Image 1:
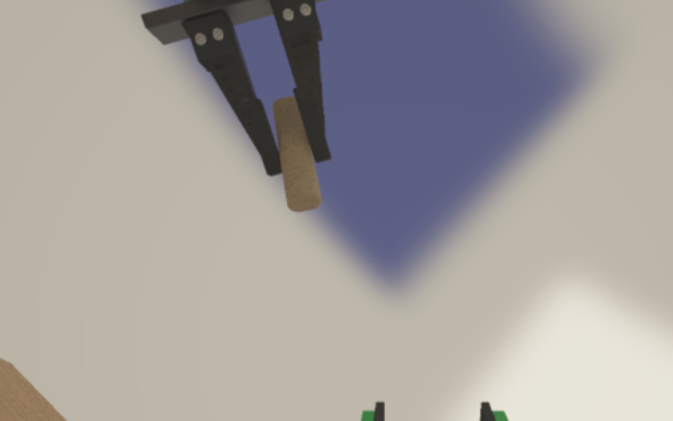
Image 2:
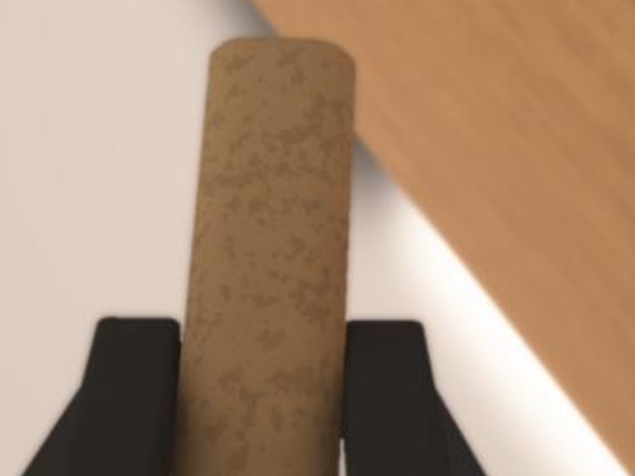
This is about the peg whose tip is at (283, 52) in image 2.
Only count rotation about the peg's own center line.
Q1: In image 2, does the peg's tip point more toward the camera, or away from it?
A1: away
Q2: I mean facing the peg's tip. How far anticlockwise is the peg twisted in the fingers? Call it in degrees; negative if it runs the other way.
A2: -4.1
